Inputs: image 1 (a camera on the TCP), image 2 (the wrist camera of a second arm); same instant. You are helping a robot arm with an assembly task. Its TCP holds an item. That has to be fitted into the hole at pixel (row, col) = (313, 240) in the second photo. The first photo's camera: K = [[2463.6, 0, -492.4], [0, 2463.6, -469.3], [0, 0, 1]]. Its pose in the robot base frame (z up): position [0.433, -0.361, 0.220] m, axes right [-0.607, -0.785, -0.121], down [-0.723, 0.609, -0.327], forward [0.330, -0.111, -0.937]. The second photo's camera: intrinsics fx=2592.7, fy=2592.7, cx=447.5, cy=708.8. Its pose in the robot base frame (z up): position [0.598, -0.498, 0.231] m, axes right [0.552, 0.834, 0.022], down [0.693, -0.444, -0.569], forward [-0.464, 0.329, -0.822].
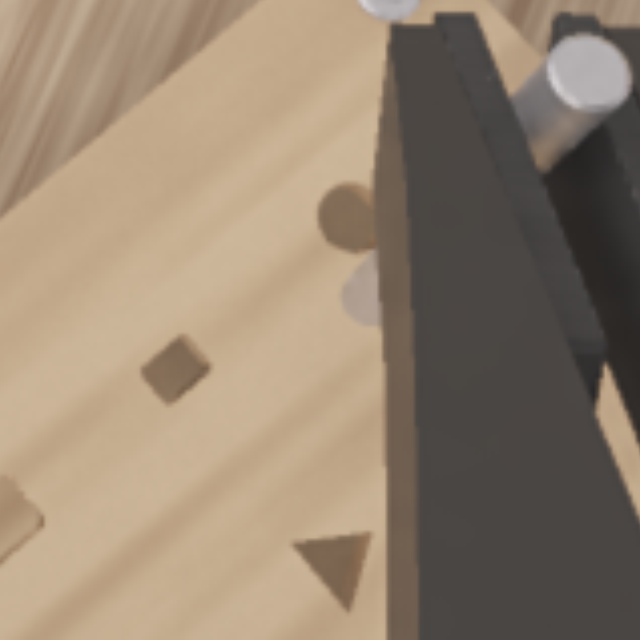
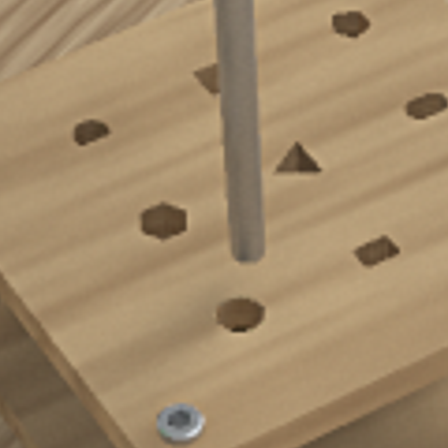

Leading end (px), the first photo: (367, 299)
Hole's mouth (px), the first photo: (353, 217)
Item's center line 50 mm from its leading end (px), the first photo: (513, 150)
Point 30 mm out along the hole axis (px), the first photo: (443, 188)
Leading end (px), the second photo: (248, 251)
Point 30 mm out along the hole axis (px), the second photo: (227, 112)
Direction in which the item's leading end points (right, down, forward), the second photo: [-0.03, 0.45, 0.89]
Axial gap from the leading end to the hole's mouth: 3.7 mm
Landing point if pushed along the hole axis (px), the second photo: (249, 274)
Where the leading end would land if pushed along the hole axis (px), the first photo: (358, 301)
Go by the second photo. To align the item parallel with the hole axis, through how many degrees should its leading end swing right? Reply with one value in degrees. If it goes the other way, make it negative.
0
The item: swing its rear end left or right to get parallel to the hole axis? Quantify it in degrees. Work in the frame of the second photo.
0 degrees
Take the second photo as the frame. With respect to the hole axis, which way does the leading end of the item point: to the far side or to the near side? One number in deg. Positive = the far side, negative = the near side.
8
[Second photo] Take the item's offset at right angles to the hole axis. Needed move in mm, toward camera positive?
6.1 mm
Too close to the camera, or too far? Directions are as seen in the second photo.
Too far.
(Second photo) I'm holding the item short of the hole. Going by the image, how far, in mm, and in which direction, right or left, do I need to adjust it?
1.3 mm, left
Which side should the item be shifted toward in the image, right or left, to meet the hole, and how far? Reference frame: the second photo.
Left, 1.3 mm
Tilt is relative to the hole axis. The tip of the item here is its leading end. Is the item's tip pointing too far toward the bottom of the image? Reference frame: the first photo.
Yes
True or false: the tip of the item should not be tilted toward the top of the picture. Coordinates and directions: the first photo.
False
